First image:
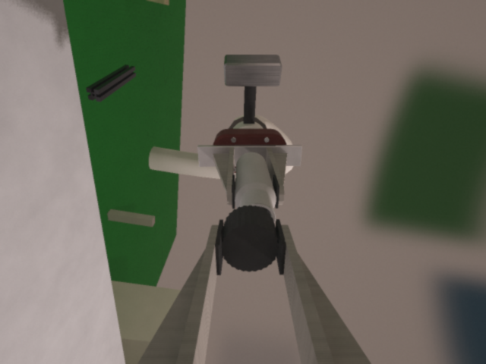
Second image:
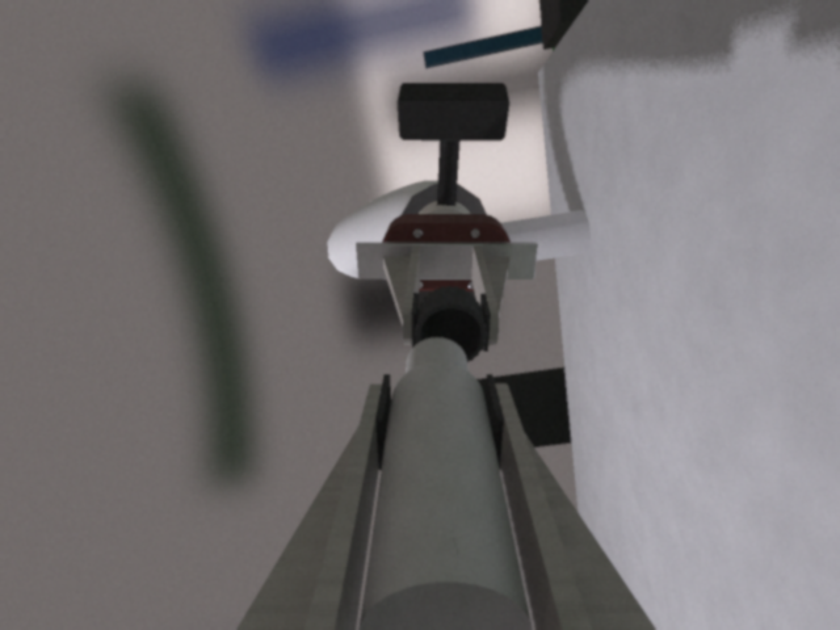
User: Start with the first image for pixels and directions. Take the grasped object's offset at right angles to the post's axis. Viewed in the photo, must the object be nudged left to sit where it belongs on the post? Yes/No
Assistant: No
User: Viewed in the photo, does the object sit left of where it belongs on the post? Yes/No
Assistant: Yes
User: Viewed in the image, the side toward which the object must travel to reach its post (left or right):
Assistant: Right
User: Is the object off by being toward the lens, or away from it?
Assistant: Toward the lens, 4.6 mm.
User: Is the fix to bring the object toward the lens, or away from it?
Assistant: Away from the lens, 4.6 mm.
